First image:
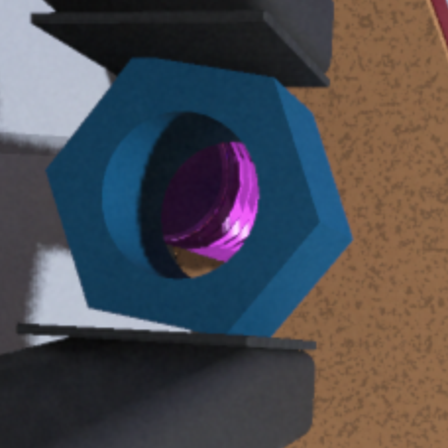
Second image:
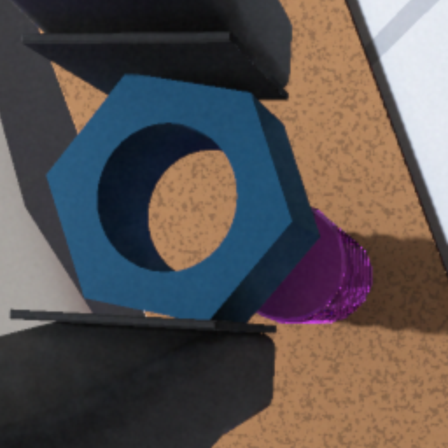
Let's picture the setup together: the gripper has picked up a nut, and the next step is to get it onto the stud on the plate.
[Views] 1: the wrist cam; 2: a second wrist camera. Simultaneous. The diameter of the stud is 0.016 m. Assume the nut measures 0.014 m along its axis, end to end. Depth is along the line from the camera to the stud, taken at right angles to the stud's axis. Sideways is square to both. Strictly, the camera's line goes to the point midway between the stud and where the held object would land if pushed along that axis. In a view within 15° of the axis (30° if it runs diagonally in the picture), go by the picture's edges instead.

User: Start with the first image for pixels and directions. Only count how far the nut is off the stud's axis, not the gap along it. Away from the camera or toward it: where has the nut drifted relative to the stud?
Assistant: Toward it
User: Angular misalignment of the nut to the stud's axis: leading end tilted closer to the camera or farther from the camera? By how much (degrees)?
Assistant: farther, 4.9°
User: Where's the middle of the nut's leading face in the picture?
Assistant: (229, 216)
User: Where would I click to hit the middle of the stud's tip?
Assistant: (166, 173)
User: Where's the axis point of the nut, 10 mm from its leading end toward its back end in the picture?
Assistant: (193, 201)
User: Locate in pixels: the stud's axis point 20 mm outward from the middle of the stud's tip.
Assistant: (62, 128)
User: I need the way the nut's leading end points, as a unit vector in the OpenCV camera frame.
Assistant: [0.18, -0.02, 0.98]
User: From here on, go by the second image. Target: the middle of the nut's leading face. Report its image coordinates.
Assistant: (209, 215)
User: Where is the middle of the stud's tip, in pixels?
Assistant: (285, 261)
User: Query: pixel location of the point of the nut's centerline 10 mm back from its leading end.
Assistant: (178, 202)
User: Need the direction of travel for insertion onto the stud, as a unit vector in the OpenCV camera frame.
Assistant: [0.10, -0.05, 0.99]
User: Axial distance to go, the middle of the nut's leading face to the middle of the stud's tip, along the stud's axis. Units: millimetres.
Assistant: 2 mm
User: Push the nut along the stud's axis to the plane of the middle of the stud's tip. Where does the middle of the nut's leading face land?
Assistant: (214, 218)
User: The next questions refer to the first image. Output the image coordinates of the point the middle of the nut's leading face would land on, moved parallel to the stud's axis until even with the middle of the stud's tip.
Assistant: (238, 219)
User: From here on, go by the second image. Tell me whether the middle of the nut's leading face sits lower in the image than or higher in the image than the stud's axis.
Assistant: higher
